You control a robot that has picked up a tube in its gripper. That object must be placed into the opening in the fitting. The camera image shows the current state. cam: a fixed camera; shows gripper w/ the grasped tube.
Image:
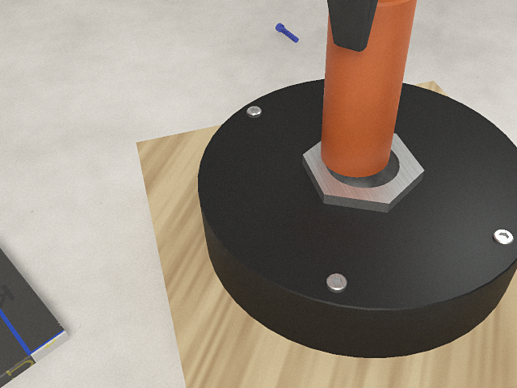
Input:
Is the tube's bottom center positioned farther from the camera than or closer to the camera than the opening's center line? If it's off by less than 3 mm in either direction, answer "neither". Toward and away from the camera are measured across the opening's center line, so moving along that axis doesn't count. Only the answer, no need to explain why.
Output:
farther

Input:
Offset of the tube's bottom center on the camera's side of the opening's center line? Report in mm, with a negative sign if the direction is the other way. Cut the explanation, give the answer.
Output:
-4.2
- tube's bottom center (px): [354, 153]
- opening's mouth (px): [362, 162]
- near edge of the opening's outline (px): [359, 187]
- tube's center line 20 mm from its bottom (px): [359, 111]
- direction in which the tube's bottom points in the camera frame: [0.04, 0.71, 0.71]

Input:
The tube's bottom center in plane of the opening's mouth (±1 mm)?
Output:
yes
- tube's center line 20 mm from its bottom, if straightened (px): [359, 111]
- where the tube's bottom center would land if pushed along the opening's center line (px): [354, 154]
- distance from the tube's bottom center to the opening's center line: 5.3 mm
